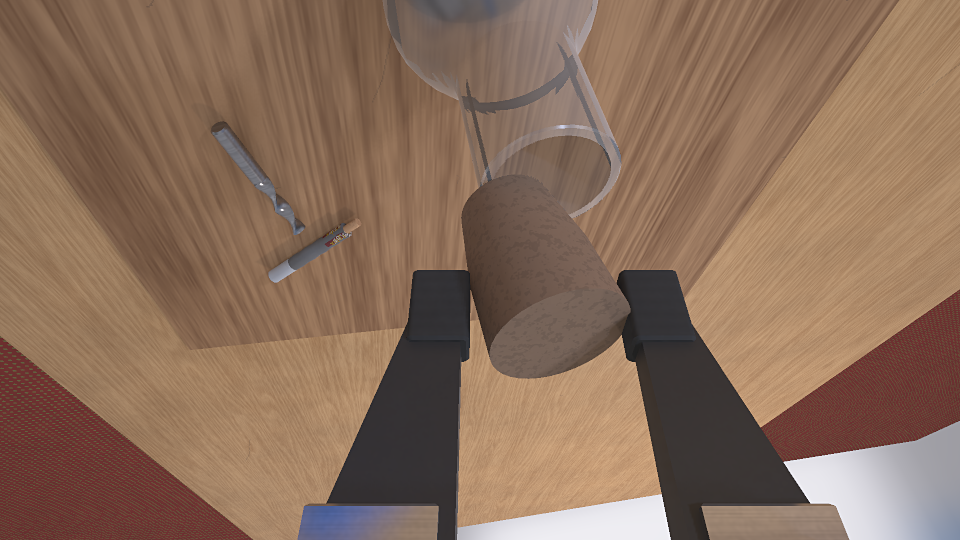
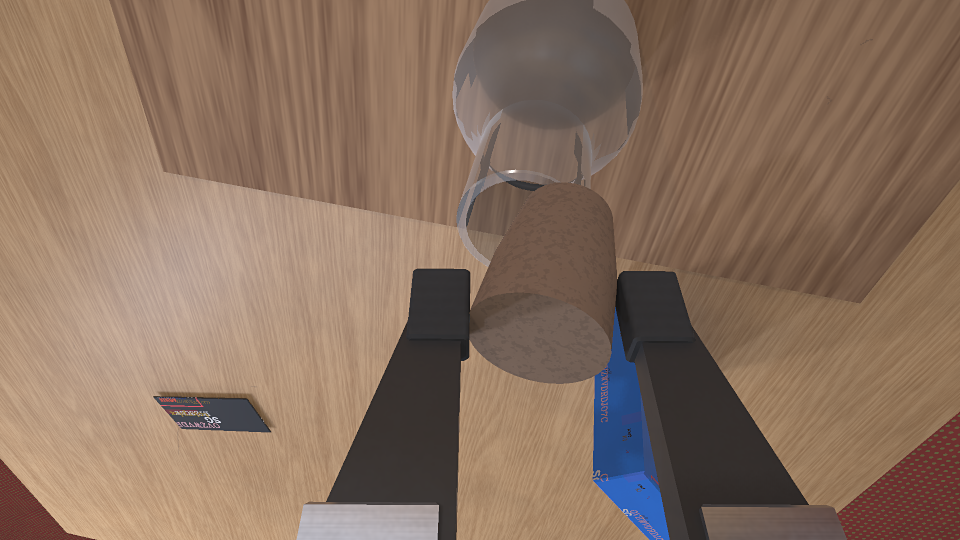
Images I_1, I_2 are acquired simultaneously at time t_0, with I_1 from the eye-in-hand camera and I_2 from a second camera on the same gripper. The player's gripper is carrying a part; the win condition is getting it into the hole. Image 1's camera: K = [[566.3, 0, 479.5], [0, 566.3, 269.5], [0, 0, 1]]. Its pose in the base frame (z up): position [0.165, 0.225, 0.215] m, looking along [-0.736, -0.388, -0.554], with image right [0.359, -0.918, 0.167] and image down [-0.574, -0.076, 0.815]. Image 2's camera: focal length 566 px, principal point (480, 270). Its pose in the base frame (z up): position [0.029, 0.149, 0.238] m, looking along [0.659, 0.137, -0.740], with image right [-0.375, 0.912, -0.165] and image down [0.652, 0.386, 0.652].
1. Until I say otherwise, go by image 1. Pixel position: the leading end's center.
(505, 210)
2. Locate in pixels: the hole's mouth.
(551, 182)
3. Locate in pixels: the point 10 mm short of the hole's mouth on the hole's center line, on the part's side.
(563, 221)
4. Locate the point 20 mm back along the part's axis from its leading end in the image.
(538, 285)
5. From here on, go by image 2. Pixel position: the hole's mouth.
(521, 228)
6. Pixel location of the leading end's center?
(567, 218)
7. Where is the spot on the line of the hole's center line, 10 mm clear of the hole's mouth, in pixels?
(515, 258)
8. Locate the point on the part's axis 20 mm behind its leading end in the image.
(549, 291)
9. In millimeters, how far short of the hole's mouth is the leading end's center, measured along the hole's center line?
1.4 mm
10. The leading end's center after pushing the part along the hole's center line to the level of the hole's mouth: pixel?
(567, 214)
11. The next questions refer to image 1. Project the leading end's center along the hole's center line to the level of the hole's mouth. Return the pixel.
(503, 205)
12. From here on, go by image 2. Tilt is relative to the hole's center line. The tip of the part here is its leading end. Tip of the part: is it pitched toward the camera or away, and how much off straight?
Toward, 6°
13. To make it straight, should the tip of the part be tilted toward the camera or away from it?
The tip should be tilted 6° away from the camera.
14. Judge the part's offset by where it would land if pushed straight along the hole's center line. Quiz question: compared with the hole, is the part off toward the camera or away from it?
Toward it
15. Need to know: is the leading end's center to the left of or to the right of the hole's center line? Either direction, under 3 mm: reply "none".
right
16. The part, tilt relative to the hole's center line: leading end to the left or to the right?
right
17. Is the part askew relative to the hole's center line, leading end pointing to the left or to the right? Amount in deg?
6 deg right
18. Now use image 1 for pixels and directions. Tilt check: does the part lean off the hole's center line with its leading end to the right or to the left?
left
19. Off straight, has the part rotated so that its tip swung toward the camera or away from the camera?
Away from the camera
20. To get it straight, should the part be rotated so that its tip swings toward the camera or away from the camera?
Toward the camera
